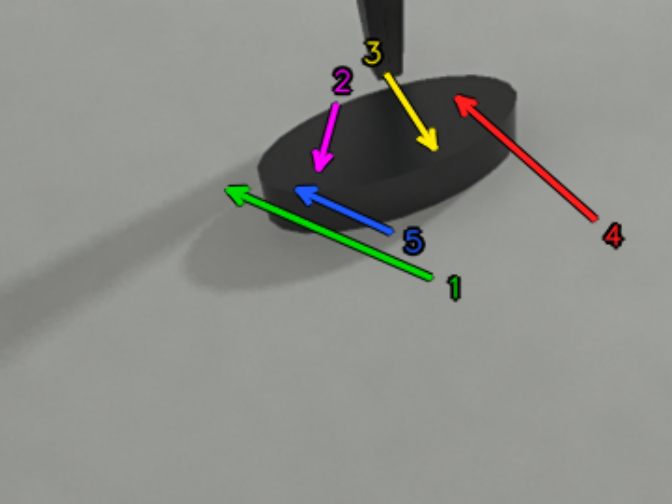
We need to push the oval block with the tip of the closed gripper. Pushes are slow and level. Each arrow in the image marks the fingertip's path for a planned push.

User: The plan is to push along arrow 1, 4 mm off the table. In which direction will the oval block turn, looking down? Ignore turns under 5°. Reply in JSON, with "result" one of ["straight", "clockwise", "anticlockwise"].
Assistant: {"result": "clockwise"}
